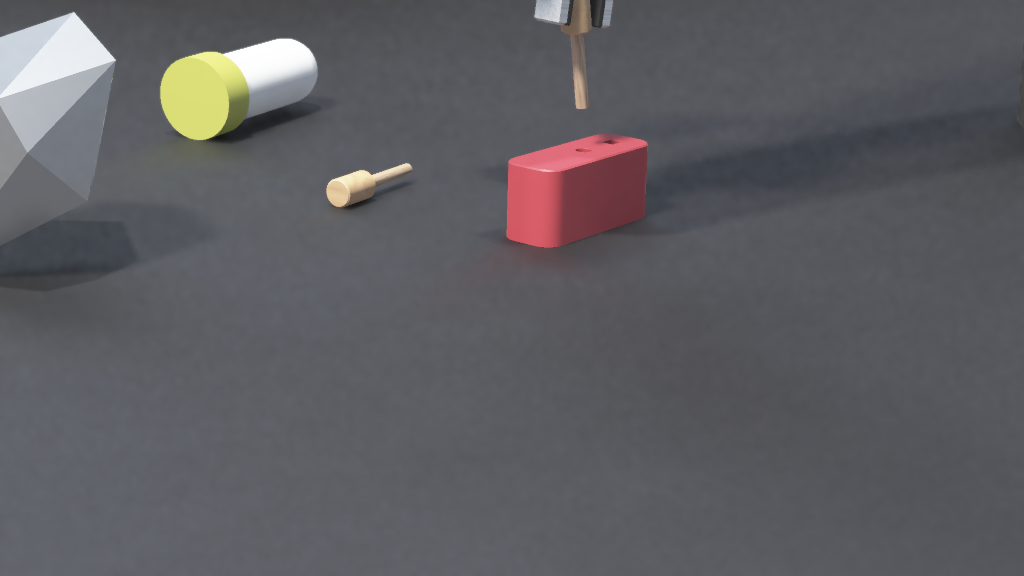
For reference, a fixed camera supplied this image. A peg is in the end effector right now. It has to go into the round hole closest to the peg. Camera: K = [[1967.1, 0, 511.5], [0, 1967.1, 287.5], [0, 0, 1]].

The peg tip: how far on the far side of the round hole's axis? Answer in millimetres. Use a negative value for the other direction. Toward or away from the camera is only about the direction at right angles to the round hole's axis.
2

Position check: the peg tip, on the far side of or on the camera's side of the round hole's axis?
Far side

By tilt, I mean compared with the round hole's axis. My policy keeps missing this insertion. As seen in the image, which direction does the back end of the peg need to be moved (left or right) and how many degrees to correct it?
Right, 6 degrees

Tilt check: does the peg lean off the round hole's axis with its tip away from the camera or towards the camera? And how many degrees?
6 deg away
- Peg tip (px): [582, 106]
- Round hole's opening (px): [583, 150]
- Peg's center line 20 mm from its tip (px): [578, 49]
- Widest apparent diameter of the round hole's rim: 16 px
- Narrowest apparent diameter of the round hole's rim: 4 px
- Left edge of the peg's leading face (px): [575, 107]
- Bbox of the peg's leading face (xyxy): [575, 104, 588, 109]
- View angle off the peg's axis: 71 deg
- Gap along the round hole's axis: 14 mm
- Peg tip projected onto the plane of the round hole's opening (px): [580, 148]
